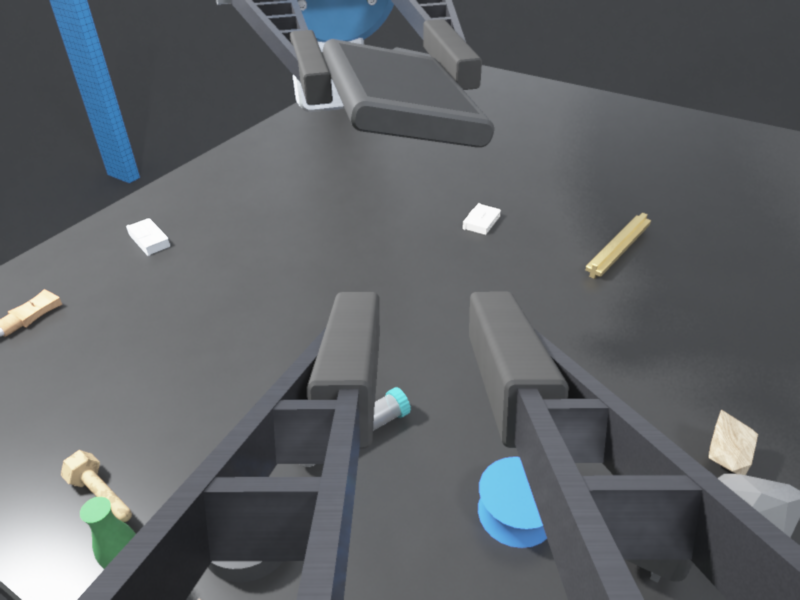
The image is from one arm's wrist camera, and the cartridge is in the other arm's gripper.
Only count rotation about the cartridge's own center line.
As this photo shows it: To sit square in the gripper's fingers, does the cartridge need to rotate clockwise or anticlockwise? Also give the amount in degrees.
14° anticlockwise
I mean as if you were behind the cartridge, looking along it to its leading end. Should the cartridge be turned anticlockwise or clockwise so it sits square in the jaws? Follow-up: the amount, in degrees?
14° clockwise
